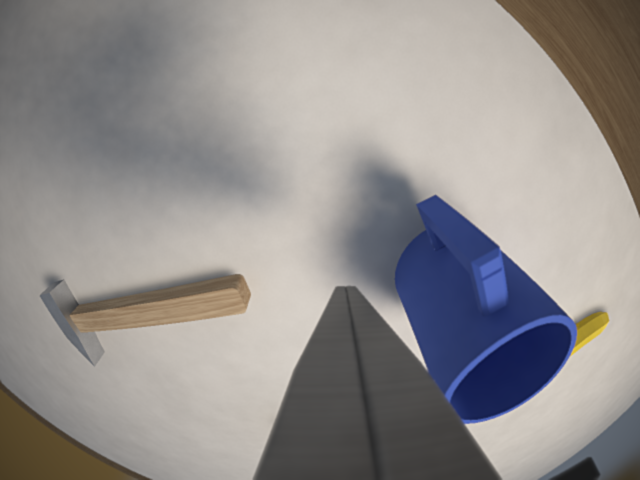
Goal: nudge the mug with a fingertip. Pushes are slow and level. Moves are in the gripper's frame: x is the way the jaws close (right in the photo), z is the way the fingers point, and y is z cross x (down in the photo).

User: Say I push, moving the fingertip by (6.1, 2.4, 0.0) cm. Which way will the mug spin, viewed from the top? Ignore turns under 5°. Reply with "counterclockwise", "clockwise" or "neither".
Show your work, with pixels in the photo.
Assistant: The push goes from (345, 291) to (469, 326).
In the photo, it goes mostly right.
The center of mass is at (468, 300). Projected to the push's height, it's at (488, 329).
The push's line passes through the center of mass.
Pushing right, through the center of mass, slides it with almost no turn.
Answer: neither
